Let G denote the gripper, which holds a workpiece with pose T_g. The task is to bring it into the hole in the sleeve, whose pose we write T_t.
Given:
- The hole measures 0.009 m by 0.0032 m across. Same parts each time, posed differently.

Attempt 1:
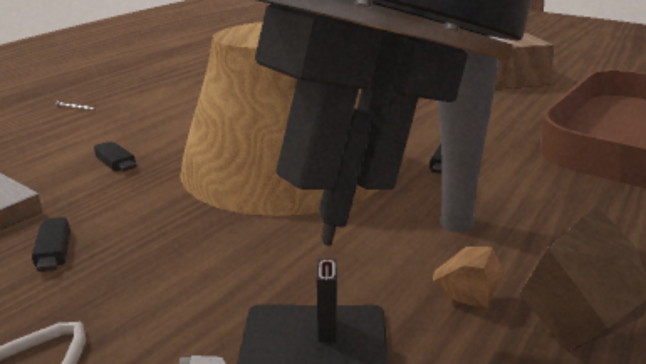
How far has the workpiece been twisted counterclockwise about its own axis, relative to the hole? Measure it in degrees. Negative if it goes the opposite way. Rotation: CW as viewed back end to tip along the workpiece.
8

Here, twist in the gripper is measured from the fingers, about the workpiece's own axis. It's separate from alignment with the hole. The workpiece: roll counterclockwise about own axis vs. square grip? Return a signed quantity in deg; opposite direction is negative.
-31

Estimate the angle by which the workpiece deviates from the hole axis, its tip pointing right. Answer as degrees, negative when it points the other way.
-15
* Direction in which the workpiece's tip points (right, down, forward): [-0.22, 0.96, 0.18]

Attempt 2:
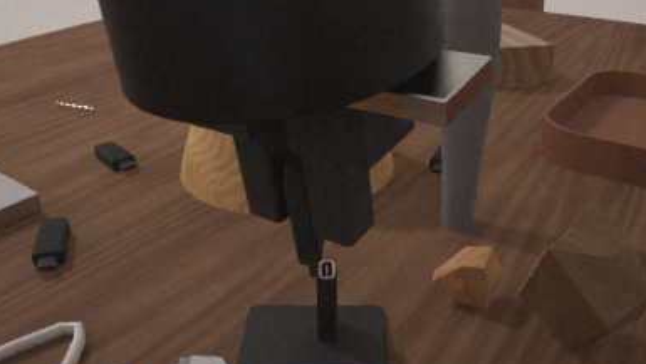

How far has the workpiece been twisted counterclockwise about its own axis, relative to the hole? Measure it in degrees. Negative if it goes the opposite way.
-3

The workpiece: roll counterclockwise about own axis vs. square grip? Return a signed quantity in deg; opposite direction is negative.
31

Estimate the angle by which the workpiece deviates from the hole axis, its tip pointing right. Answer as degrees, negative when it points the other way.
6
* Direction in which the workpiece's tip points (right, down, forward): [0.16, 0.88, 0.44]

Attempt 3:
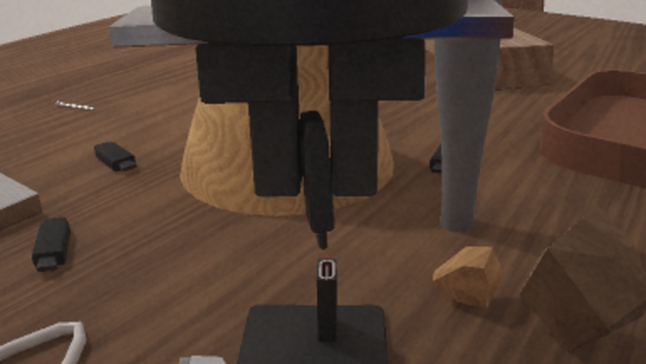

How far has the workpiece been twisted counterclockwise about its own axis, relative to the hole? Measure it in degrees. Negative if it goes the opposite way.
12

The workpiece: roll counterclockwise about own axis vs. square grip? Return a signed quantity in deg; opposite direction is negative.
12

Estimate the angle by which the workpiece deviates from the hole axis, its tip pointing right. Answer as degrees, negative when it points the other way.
3
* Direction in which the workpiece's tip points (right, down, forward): [0.09, 0.94, 0.33]
